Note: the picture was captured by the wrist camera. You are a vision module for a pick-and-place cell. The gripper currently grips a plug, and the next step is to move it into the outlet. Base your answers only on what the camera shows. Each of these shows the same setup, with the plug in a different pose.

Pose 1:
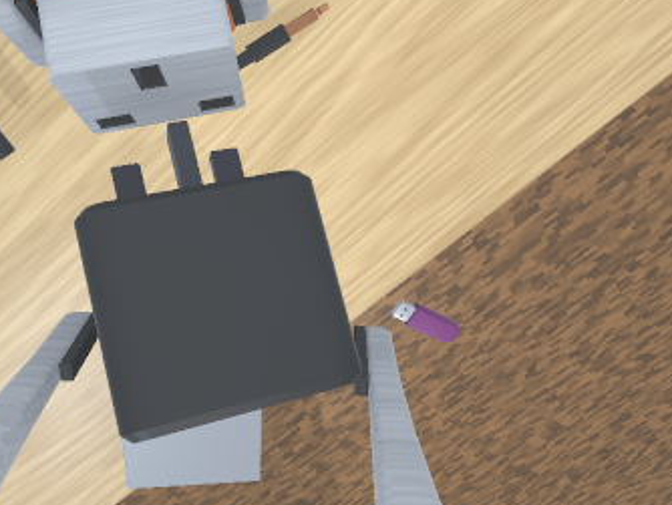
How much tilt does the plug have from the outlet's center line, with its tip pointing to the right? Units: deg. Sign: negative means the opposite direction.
-3
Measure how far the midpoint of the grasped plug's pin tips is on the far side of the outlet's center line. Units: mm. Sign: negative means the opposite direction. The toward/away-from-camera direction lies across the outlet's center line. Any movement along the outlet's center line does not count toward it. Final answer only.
7
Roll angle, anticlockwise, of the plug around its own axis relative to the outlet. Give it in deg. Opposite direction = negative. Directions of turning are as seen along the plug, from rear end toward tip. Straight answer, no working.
-12
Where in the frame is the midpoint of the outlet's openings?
(157, 94)

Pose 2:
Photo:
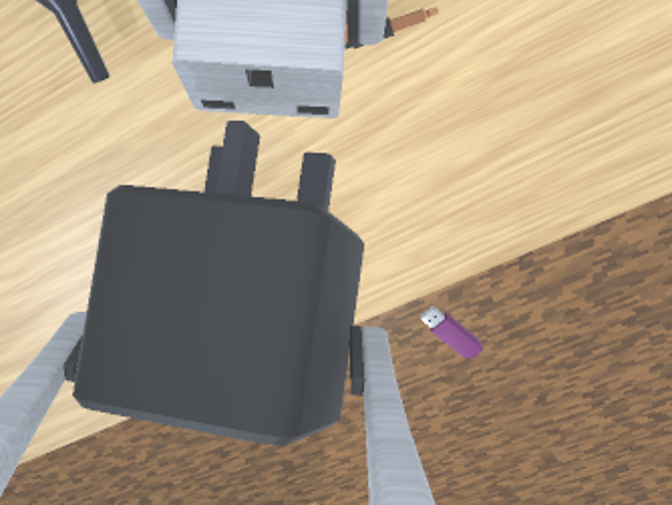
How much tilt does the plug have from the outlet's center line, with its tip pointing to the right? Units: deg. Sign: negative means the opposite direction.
5
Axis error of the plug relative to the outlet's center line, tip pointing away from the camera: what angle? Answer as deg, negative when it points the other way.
-2
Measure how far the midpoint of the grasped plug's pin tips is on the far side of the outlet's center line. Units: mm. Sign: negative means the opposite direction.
-5
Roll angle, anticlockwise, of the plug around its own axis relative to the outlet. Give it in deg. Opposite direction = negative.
16
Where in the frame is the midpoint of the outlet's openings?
(262, 92)

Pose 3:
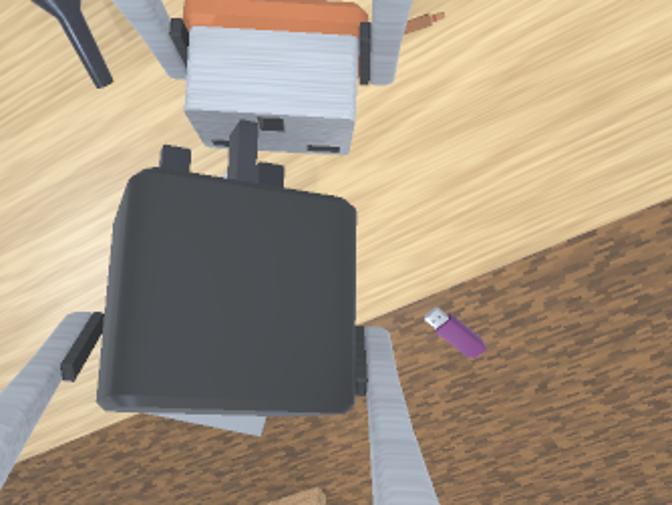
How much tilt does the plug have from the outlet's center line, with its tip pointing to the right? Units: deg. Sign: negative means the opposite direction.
-1
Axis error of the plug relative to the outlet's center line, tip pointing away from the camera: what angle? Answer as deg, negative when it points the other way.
9
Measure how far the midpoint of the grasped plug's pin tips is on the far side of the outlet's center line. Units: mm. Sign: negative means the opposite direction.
1
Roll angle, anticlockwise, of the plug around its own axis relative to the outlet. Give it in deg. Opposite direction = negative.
-21
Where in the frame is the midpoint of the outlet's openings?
(273, 134)

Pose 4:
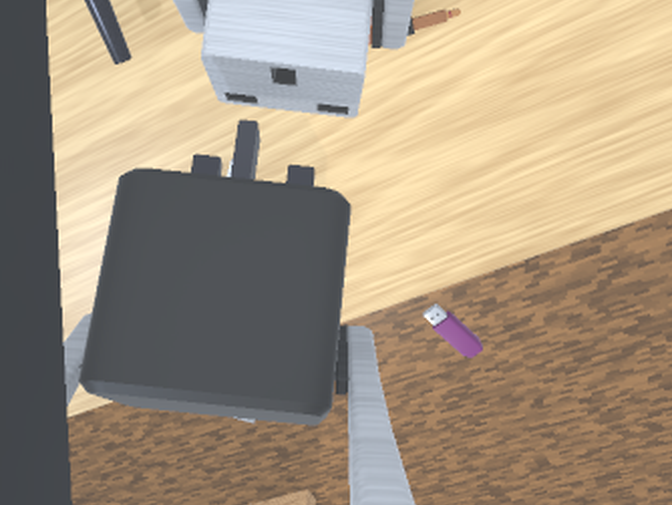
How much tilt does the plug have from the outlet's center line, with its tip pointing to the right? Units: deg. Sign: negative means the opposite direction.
1
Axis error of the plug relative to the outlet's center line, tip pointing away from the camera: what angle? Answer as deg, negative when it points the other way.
11
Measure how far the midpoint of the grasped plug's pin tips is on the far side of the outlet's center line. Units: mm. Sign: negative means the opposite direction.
-1
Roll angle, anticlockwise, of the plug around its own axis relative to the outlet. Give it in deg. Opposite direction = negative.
0
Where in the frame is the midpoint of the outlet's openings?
(285, 89)

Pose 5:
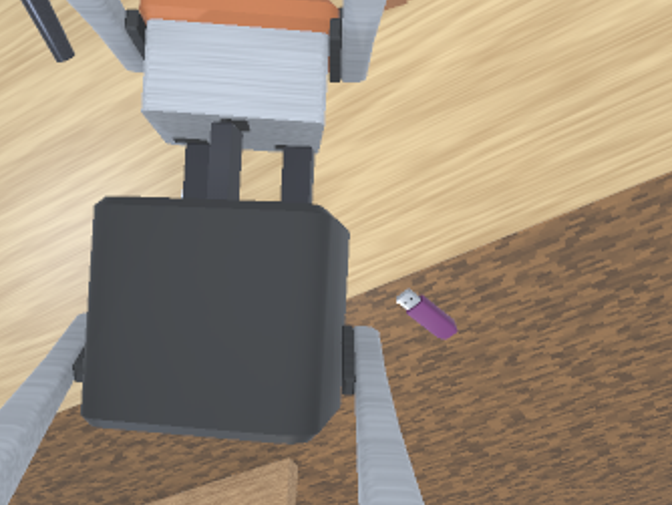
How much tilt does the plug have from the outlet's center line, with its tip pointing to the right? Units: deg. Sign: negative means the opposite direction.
0
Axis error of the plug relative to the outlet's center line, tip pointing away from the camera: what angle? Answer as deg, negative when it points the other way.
0
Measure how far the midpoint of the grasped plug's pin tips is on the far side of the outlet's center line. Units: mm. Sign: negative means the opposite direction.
0
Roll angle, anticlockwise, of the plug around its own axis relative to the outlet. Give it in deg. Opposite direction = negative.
12
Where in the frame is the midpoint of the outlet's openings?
(238, 134)

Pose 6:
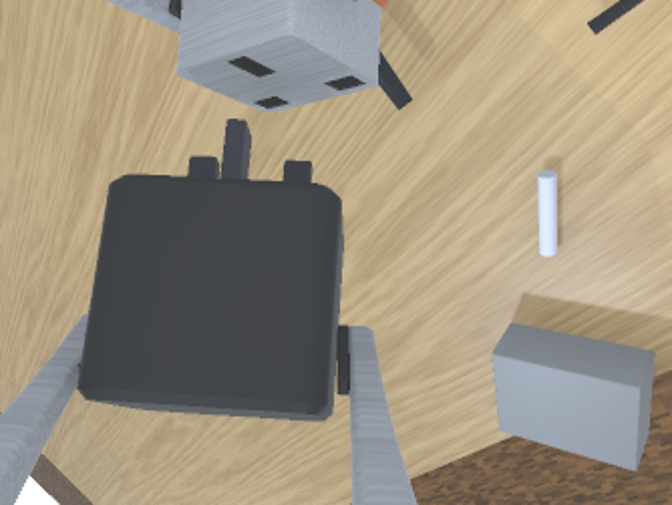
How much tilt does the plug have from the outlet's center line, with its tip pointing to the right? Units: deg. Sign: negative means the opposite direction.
2
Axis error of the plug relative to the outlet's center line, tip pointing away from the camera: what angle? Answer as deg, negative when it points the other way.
8
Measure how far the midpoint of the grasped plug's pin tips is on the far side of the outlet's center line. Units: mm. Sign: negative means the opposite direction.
6
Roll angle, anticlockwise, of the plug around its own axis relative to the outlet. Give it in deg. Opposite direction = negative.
-37
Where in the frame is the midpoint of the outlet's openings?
(277, 79)

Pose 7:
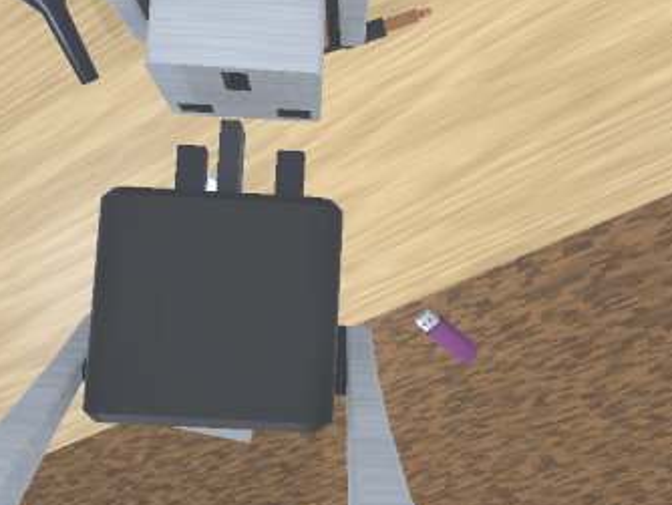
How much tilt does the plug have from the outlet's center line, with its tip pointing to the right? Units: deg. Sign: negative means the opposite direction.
0
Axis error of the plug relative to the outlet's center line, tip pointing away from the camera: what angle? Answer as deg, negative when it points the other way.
0
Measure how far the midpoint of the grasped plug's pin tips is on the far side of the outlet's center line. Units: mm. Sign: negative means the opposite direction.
0
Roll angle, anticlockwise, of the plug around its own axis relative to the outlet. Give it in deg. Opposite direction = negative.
0
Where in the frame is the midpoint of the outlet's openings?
(240, 95)

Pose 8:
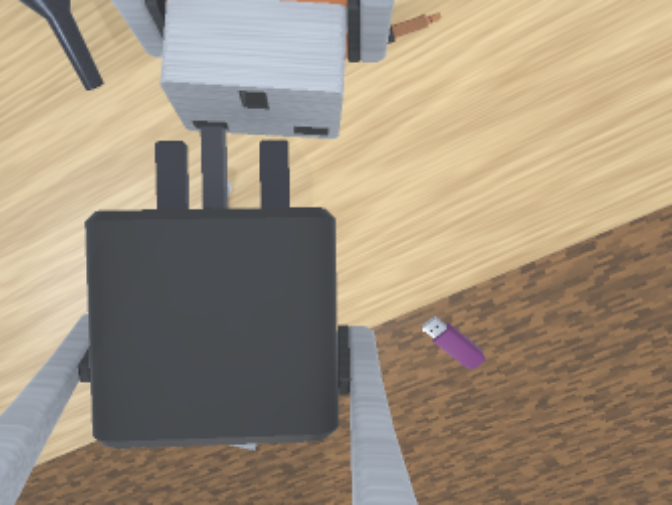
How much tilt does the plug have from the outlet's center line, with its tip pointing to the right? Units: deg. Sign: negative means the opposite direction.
-5
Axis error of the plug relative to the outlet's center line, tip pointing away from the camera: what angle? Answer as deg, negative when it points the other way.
-8
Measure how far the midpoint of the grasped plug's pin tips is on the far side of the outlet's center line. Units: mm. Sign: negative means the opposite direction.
-1
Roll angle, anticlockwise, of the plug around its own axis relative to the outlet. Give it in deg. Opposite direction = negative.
-2
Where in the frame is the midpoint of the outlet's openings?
(257, 113)
